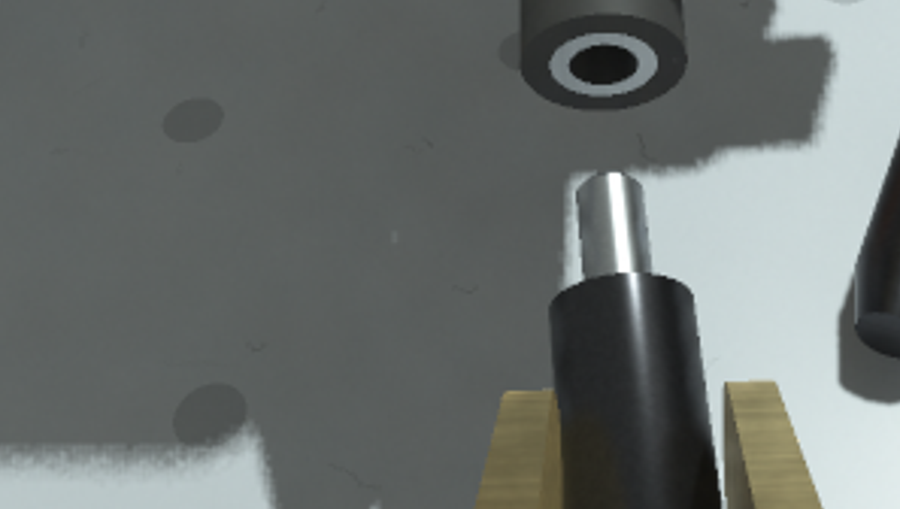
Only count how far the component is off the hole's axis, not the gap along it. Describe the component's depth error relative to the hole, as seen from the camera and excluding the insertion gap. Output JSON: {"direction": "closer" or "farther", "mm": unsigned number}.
{"direction": "farther", "mm": 3}
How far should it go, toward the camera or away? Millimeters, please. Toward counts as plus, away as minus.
+3 mm
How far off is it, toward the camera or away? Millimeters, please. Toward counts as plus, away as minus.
-3 mm
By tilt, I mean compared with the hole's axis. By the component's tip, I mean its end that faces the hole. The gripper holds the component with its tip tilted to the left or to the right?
The tip is tilted to the left.
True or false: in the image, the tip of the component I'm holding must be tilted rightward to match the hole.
True
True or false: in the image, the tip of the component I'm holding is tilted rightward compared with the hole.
False
